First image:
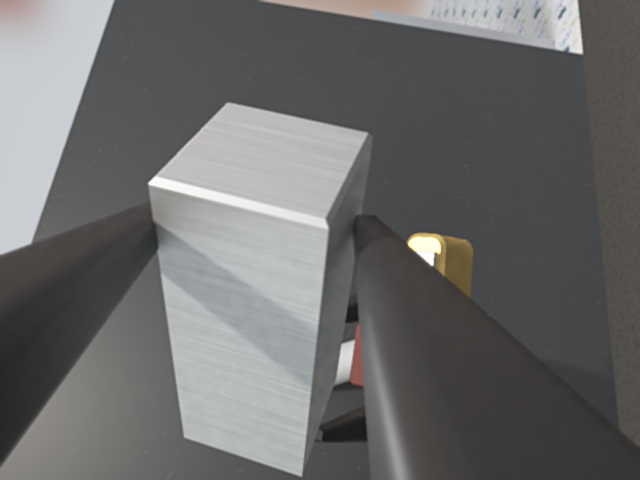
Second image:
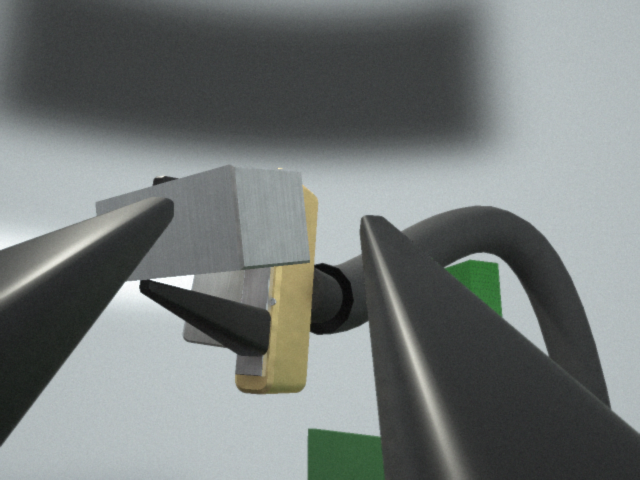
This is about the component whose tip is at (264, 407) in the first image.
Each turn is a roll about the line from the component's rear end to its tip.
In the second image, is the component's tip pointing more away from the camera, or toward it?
toward
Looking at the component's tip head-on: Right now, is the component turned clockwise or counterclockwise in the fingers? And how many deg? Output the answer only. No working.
14 degrees counterclockwise
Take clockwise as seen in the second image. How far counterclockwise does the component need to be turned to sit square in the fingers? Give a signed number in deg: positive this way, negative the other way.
-14
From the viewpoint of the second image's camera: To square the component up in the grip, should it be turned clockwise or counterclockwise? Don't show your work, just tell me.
clockwise
